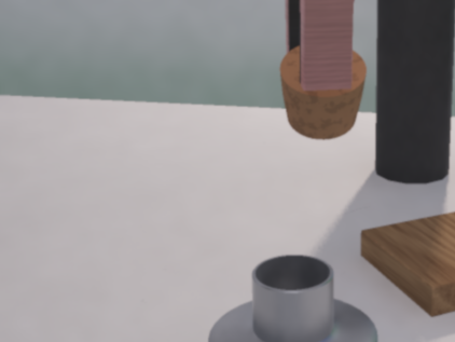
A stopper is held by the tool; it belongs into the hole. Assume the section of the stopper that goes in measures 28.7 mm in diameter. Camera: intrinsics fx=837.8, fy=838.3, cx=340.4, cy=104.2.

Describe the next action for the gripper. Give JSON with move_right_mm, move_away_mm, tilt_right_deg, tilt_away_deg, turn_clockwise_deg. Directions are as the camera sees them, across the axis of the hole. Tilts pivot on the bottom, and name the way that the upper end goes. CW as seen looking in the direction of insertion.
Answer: {"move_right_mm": -11.3, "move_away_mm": 3.8, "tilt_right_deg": -1, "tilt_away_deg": 26, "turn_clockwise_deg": 0}

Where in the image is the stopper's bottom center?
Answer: [321, 115]

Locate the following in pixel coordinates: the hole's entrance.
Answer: [292, 272]

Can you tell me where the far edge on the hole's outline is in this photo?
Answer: [293, 255]

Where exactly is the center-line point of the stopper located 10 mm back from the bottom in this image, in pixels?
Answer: [322, 95]

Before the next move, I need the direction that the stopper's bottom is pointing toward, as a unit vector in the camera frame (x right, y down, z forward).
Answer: [-0.04, 0.74, 0.67]

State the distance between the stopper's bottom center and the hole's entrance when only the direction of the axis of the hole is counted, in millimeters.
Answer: 65 mm

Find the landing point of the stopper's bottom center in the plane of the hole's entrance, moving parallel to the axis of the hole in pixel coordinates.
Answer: [321, 276]

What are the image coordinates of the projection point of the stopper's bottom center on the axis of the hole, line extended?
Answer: [291, 112]

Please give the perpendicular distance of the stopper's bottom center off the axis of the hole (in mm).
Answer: 12 mm

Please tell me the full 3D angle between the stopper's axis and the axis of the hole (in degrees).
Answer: 26°
